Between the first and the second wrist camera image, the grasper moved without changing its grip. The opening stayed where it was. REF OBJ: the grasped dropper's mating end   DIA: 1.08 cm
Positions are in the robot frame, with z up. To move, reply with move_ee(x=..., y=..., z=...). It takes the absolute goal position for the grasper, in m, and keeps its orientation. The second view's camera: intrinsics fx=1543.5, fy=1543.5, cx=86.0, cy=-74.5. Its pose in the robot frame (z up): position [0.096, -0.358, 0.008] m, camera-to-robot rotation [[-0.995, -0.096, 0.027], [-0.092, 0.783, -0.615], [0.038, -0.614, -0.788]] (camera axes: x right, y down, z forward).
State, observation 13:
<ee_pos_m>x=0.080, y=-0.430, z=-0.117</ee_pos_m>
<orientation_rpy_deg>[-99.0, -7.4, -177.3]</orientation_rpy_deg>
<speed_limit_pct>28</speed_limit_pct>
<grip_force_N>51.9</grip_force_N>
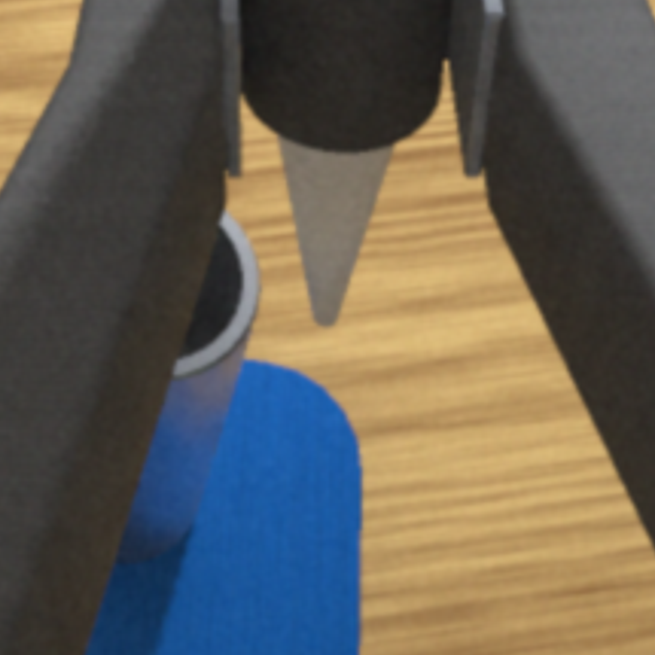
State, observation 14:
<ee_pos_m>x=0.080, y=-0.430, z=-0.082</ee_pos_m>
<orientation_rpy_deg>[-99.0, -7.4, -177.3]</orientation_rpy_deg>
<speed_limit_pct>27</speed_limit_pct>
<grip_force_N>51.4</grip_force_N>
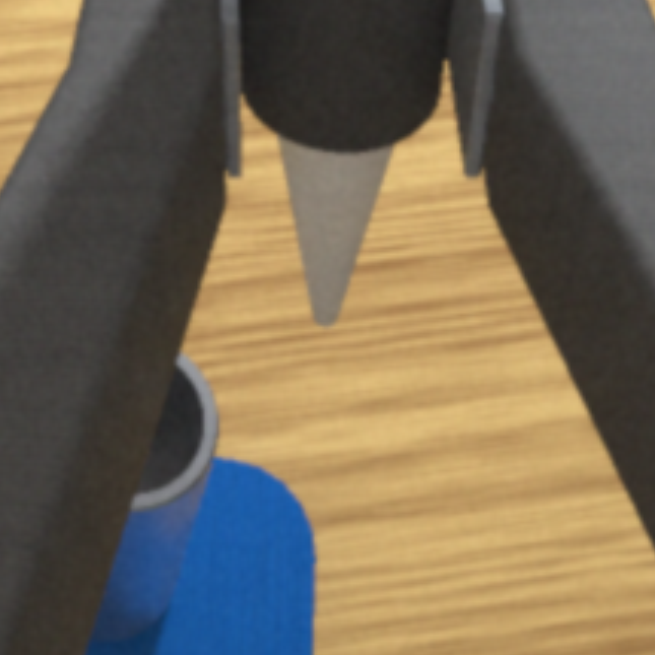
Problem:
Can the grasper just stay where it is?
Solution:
move_ee(x=0.080, y=-0.430, z=-0.082)
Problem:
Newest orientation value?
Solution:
[-99.0, -7.4, -177.3]
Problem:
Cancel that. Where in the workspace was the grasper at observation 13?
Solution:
x=0.080, y=-0.430, z=-0.117
